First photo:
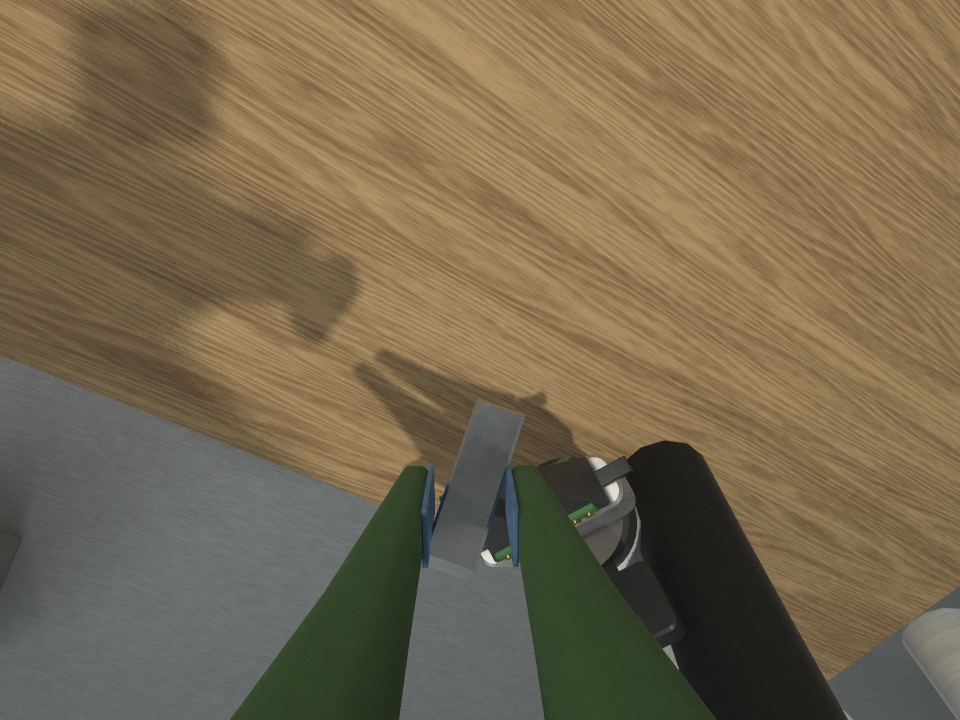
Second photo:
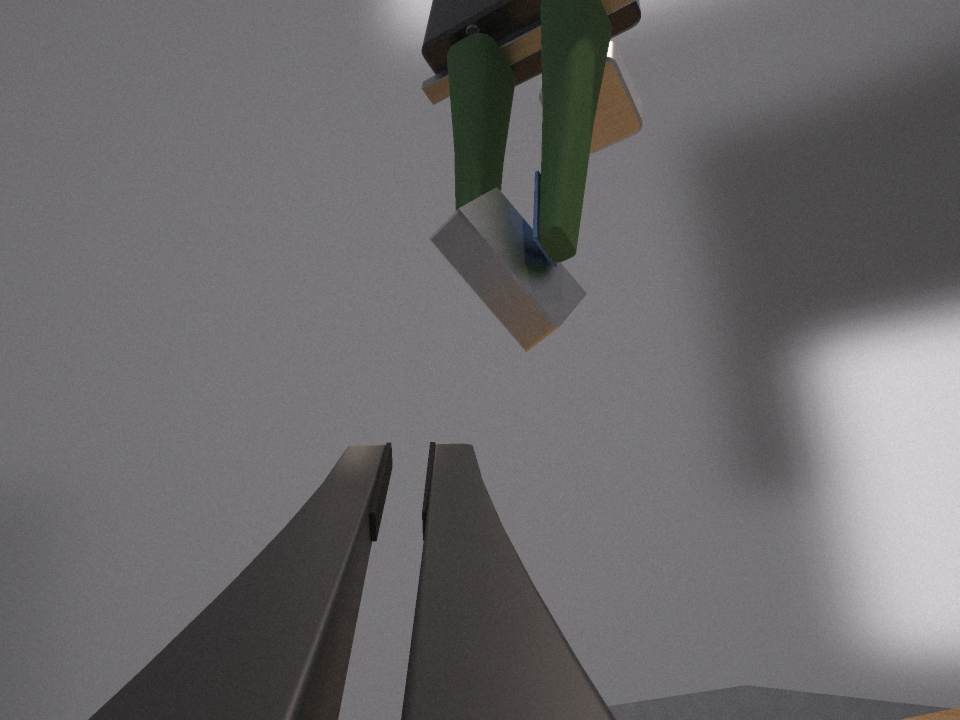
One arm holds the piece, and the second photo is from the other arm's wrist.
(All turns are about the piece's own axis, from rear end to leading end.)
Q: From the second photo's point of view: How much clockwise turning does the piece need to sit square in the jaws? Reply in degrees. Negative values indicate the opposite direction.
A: 19.1
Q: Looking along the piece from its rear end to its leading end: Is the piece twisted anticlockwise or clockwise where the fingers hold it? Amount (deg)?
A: 19.1° clockwise
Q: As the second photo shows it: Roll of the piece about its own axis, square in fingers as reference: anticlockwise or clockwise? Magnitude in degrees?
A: 19.1° anticlockwise
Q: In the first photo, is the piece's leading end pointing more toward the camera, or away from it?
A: Away
